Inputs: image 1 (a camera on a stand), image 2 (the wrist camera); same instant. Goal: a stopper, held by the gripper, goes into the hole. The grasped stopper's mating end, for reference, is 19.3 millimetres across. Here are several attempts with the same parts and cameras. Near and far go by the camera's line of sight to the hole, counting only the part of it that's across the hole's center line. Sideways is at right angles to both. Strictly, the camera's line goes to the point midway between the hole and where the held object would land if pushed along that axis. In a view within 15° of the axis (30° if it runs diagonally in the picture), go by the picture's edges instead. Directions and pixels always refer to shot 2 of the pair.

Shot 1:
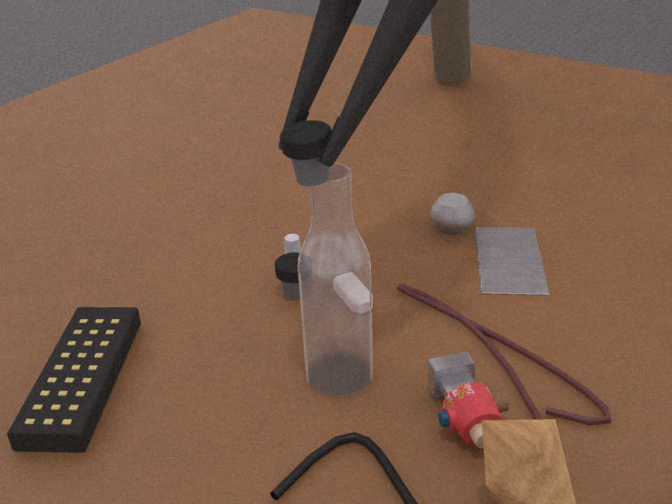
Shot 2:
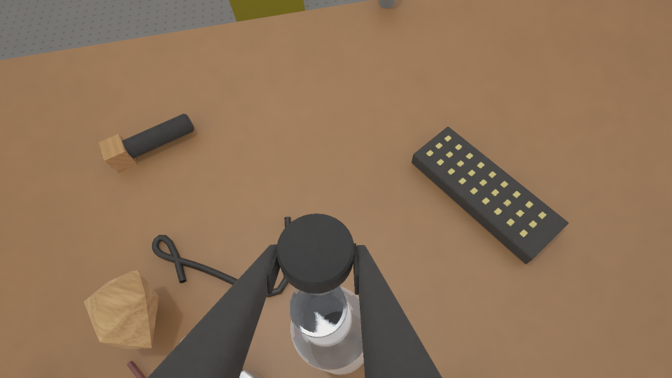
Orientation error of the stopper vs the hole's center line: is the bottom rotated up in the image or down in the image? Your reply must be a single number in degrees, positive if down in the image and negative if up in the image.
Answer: 5

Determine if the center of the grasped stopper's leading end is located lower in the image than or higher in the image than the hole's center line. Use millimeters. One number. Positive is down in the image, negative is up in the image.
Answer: -13

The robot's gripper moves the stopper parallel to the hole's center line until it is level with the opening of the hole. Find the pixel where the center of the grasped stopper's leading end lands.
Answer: x=319, y=274

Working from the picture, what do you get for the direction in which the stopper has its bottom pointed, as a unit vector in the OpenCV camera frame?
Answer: [0.01, 0.52, 0.86]

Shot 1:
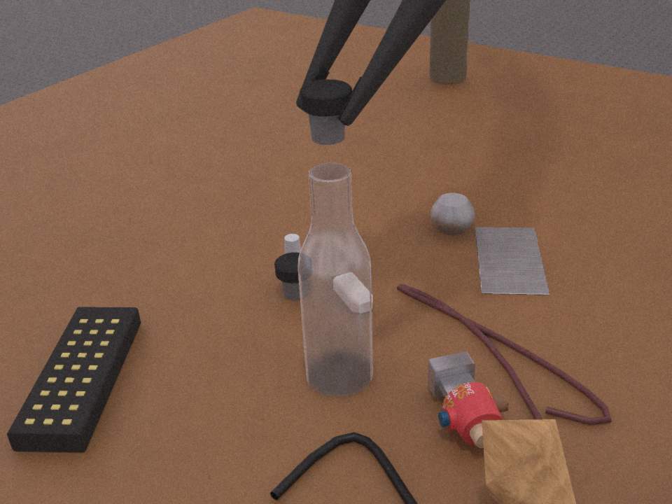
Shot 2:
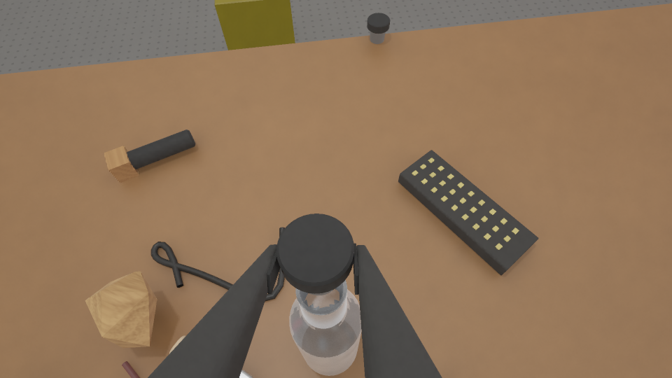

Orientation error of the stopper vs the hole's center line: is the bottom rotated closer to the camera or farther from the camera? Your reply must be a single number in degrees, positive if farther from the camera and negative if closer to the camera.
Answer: 0

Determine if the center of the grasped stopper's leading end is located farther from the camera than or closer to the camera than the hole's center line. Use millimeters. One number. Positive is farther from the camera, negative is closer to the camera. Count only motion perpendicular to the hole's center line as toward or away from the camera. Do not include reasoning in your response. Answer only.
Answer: 0

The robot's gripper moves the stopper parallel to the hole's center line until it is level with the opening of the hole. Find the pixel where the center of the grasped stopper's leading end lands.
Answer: x=321, y=288

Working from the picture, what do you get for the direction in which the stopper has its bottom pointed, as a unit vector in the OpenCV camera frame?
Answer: [0.01, 0.52, 0.86]

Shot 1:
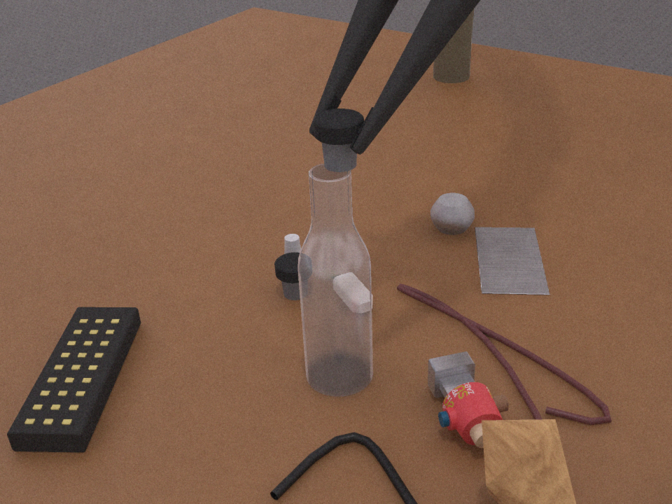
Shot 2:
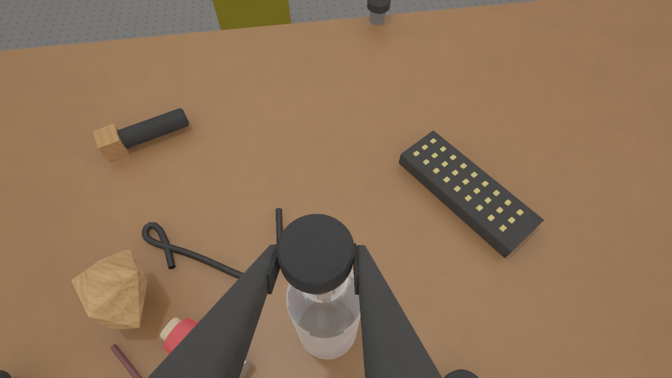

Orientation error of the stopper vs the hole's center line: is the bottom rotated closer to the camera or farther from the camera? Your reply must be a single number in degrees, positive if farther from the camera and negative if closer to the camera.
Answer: 1

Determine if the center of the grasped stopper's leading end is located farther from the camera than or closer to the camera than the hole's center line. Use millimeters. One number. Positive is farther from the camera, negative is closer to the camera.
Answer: -7

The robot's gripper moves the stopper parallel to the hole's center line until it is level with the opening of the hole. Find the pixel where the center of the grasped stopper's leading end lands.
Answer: x=318, y=274

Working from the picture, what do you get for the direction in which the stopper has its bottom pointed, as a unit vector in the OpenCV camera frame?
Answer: [-0.01, 0.51, 0.86]

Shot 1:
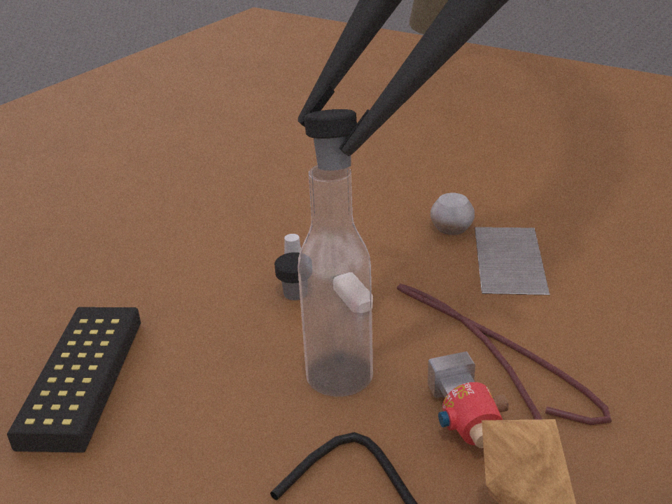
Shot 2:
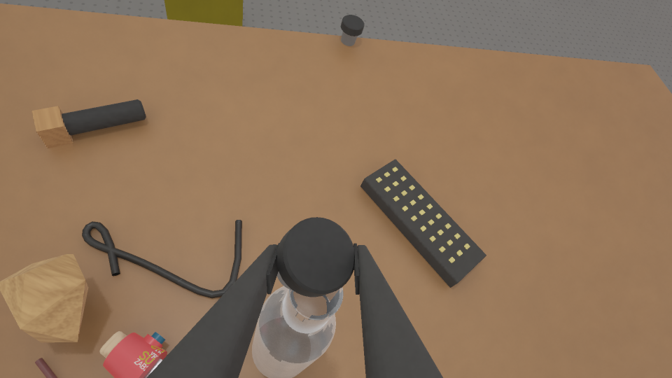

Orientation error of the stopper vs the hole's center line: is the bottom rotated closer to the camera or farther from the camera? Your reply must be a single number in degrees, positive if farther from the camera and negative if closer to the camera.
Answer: 3

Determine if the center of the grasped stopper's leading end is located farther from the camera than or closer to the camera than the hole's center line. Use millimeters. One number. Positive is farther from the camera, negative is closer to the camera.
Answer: 2

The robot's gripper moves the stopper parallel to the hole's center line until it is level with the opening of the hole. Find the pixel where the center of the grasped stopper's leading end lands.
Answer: x=294, y=275

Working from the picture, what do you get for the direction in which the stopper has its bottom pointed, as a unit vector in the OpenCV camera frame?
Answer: [-0.39, 0.36, 0.85]
